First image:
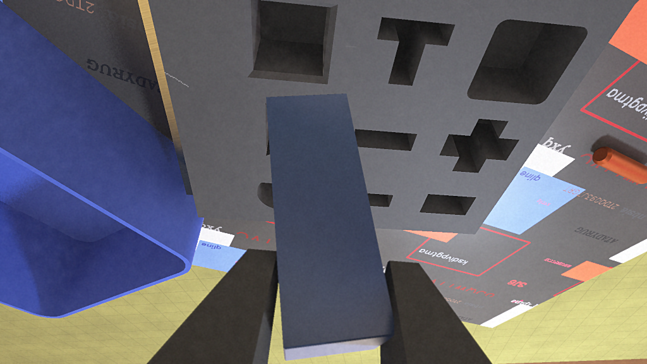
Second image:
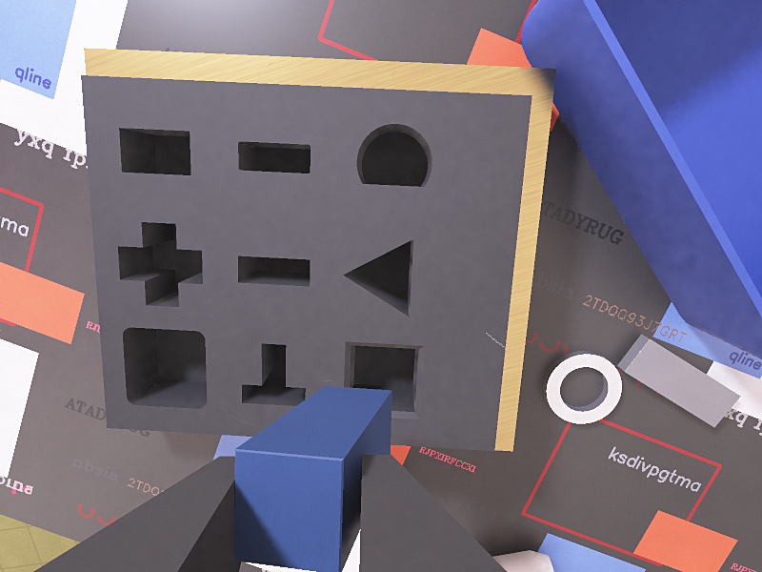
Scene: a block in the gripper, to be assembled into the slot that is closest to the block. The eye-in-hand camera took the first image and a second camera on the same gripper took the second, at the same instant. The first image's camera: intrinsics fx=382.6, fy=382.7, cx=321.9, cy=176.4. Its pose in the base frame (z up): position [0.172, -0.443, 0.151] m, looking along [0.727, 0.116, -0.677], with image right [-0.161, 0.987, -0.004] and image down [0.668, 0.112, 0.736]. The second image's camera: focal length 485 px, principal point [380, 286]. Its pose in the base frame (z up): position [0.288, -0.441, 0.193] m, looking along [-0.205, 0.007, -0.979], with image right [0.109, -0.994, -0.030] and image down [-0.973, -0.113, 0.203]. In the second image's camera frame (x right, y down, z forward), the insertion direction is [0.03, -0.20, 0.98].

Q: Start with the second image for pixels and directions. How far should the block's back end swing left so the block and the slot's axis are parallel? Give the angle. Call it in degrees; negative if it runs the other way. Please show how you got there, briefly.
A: Tip at [357, 422]
30 mm back along its center line: [323, 464]
If it were straight, that would be at [345, 496]
The difference has a component of 25.0 px left
At about 5.17 px/mm, that's 25.0 / 5.17 = 4.8 mm
Its back end leans asin(4.8 / 30) = 9° that way, so its tip points right
So: -9

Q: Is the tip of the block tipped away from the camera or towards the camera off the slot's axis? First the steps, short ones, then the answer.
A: Tip at [357, 422]
30 mm back along its center line: [323, 464]
If it were straight, that would be at [345, 496]
The difference has a component of 26.1 px towards the camera
At about 4.63 px/mm, that's 26.1 / 4.63 = 5.6 mm
Its back end leans asin(5.6 / 30) = 11° that way, so its tip points away from the camera
So: away

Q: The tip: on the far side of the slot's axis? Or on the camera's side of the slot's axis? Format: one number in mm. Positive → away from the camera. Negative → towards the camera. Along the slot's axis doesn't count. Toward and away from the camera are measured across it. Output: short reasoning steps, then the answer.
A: The second image: tip at [357, 422], slot at [383, 381]
The first image: tip at [305, 120], slot at [289, 43]
Let g be the gap along the axis, d the offset away from the second image's camera, and s the offset to the right in the second image
s ≈ -5.9 mm
In the second image it looks 10.7 mm out along the axis: 0.39 g + 0.92 d + 0.04 s = 10.7
In the first image it looks 16.3 mm out along the axis: 0.48 g - 0.88 d + 0.02 s = 16.3
Solving: g = 31.5 mm, d = -1.5 mm
So: -1.5
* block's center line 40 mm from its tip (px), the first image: [327, 291]
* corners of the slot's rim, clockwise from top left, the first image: [249, 1], [330, 10], [322, 79], [252, 73]
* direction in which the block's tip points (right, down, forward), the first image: [-0.13, -0.86, 0.50]
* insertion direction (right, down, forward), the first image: [0.00, -0.74, 0.68]
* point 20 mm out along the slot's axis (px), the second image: [381, 409]
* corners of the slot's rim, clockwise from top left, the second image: [350, 347], [419, 350], [414, 414], [348, 410]
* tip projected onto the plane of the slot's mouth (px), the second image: [365, 374]
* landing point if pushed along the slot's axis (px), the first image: [309, 51]

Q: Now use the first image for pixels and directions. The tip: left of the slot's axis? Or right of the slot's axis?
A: right

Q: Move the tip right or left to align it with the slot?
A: left

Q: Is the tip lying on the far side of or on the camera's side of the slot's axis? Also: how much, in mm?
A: far side, 1.7 mm
